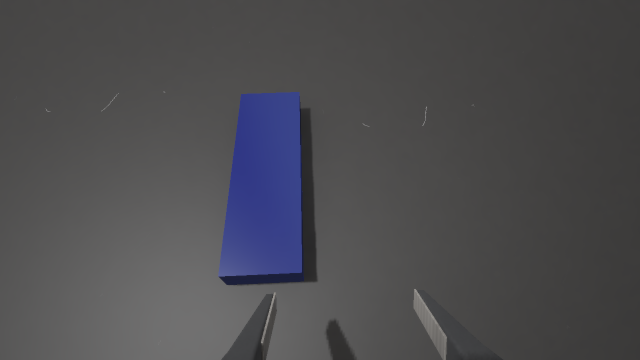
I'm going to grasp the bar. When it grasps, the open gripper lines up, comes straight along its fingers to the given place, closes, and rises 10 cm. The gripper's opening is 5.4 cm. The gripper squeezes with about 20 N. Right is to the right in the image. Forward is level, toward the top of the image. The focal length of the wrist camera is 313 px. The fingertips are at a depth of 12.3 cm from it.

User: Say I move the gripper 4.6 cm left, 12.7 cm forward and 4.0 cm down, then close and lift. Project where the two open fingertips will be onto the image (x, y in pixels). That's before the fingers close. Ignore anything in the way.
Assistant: (231, 126) and (307, 124)

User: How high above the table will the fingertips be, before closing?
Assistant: 1.7 cm

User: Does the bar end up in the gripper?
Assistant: Yes
